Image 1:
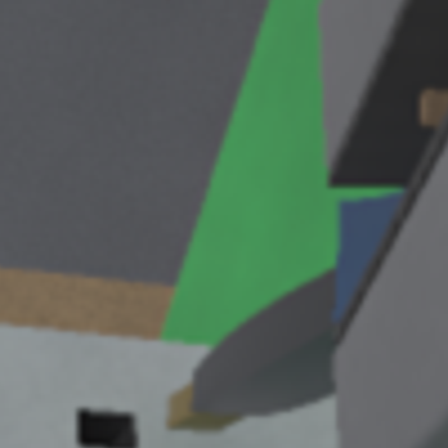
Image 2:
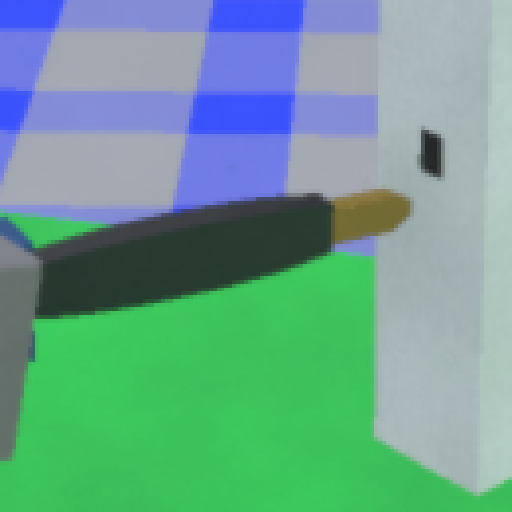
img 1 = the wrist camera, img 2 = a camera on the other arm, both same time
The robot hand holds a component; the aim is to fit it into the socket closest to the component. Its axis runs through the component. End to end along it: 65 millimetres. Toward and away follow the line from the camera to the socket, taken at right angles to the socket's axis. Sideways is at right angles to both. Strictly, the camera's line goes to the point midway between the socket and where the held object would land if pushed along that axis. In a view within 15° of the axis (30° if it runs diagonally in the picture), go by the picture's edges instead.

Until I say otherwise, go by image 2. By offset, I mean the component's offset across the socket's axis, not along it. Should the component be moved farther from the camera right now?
No
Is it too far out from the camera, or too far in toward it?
Too far out from the camera, 2 mm.
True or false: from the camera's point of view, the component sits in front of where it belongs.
False
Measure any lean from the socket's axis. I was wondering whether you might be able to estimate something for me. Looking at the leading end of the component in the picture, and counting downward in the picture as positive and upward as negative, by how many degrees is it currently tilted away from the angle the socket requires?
+9°
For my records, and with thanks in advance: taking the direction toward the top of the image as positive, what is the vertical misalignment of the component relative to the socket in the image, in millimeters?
-4 mm
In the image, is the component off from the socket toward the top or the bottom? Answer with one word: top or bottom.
bottom
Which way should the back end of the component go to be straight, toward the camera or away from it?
Toward the camera, by 9°.
